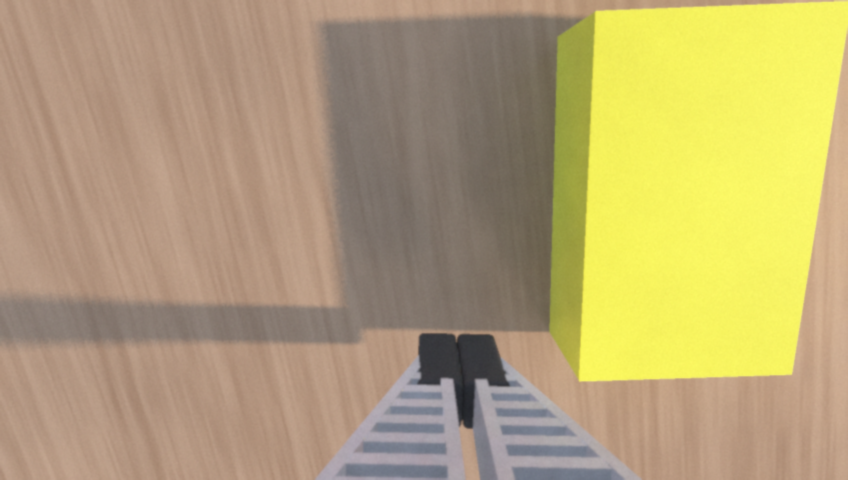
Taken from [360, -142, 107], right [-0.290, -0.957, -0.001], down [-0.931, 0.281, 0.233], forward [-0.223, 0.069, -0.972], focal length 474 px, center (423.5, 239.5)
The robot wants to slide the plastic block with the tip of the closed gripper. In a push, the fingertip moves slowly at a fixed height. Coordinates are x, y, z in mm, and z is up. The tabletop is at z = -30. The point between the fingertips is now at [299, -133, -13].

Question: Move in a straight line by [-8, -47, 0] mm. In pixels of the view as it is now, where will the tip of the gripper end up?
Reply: [631, 331]

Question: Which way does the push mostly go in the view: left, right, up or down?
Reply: right

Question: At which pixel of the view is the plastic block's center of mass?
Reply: [670, 199]

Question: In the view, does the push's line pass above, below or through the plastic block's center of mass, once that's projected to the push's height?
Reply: Below it

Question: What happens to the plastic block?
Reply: It slides, and turns counterclockwise by about 25° (seen from above).

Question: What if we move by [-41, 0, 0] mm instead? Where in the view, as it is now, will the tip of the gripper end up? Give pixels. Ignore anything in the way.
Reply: [494, 476]
